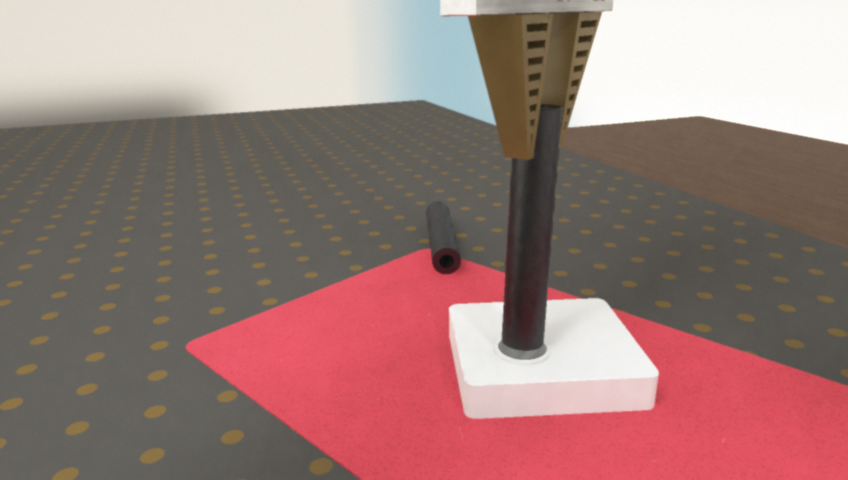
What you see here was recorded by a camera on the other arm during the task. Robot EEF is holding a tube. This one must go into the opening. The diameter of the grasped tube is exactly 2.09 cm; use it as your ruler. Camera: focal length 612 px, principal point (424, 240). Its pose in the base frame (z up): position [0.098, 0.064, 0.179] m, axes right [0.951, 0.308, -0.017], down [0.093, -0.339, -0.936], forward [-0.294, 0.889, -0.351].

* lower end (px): (522, 340)
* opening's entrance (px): (522, 347)
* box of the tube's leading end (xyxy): [501, 330, 543, 350]
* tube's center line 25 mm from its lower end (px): (525, 294)
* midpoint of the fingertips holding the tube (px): (534, 151)
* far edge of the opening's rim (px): (522, 335)
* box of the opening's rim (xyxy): [497, 335, 546, 360]
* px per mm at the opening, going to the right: 2.0
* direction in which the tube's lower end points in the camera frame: [-0.01, 0.95, 0.32]
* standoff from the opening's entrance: 0.0041 m
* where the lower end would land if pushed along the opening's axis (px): (522, 347)
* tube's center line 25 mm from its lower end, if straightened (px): (524, 295)
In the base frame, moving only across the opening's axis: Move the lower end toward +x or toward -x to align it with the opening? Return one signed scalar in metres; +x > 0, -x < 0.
0.0000
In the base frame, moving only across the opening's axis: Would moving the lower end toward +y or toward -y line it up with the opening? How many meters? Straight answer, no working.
+y, 0.0005 m
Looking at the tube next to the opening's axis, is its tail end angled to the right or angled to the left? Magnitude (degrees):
right, 1 degree
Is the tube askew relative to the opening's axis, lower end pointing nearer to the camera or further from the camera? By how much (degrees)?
nearer, 2 degrees
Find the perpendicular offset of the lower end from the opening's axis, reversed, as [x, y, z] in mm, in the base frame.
[0.0, 0.5, 0.0]
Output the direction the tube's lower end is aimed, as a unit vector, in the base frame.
[-0.02, -0.04, -1.00]
